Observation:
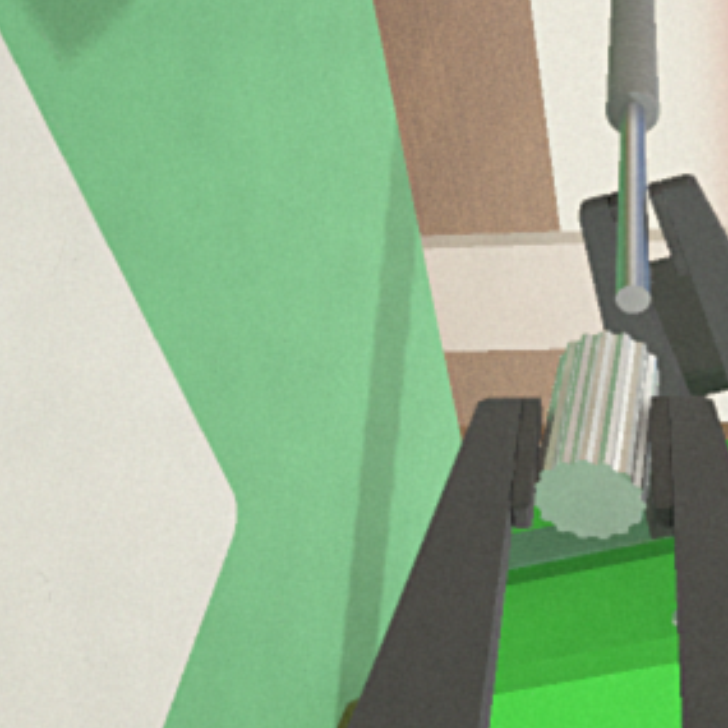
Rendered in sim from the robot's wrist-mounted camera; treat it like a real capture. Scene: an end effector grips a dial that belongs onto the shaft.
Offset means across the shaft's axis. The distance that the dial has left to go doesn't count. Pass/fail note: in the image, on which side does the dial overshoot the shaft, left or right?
Left
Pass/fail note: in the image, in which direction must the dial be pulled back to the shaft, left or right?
Right
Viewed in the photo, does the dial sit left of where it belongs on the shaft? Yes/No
Yes
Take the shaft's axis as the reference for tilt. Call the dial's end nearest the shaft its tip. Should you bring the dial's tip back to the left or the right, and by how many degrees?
The left, 5.2°
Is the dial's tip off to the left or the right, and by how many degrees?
The right, 5.2°
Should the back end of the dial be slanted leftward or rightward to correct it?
It should be slanted rightward.
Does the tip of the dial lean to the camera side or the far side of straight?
It leans to the camera side, by 3.1°.
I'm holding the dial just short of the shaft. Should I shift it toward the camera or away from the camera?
I should shift it toward the camera.
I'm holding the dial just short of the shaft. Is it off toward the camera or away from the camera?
It's off away from the camera.
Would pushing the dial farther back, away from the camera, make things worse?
Yes
